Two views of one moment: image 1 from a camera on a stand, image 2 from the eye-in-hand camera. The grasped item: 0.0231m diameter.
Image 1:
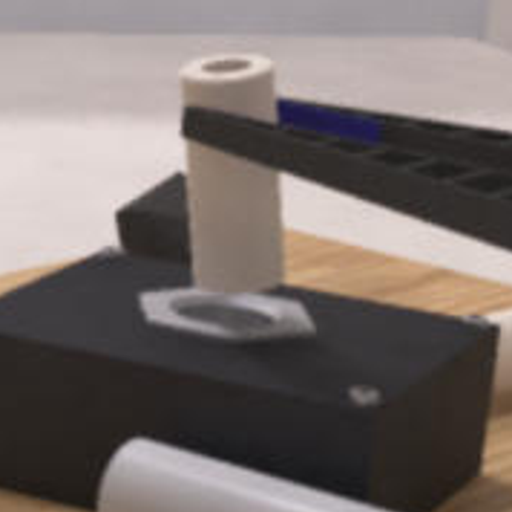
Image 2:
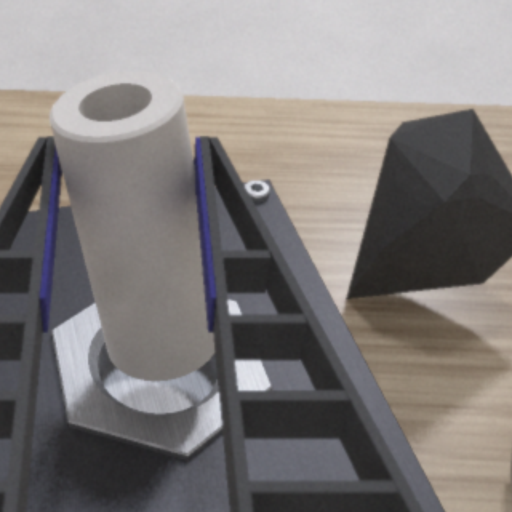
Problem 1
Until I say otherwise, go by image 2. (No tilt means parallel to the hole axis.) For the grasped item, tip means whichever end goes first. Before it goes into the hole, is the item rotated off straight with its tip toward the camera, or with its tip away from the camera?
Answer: It's rotated with its tip toward the camera.
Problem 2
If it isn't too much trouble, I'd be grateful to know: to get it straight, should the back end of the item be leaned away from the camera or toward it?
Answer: Toward
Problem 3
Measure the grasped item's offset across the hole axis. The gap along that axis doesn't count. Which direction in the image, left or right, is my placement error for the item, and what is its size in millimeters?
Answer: Right, 1 mm
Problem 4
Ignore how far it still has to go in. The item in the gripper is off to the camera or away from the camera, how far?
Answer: To the camera, 3 mm.
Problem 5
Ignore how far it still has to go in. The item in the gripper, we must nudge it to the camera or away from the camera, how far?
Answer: Away from the camera, 3 mm.
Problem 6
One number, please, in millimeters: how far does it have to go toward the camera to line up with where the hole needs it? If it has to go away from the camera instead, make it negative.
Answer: -3 mm
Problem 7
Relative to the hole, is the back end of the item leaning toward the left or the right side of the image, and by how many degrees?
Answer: Toward the left side, 10 degrees
